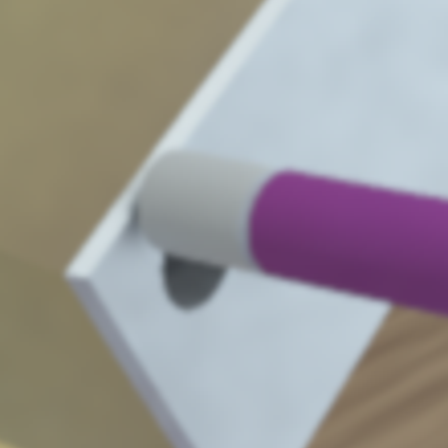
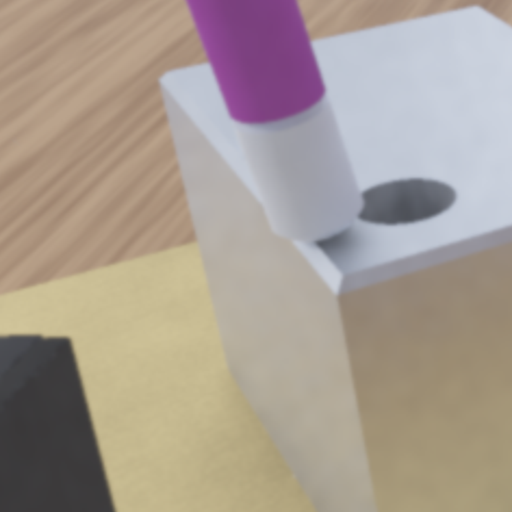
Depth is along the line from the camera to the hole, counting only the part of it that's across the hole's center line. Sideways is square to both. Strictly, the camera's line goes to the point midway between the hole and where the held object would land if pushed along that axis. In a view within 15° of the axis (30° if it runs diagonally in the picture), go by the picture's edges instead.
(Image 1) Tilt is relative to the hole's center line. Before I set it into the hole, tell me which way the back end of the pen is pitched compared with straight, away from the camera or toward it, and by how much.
Toward the camera by 7°

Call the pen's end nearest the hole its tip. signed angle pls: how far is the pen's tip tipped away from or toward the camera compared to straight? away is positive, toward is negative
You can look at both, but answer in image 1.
+7°

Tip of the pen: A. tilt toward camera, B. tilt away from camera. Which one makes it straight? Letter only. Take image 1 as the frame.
A

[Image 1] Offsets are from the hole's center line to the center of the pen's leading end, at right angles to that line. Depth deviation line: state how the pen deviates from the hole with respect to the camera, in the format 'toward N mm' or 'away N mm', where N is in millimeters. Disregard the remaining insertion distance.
toward 8.2 mm

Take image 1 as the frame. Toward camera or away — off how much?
8.2 mm toward the camera.

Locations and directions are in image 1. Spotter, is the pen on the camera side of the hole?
Yes

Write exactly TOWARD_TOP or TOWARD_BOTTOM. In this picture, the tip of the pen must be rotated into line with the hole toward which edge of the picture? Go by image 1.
TOWARD_TOP

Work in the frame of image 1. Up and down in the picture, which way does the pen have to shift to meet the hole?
Down
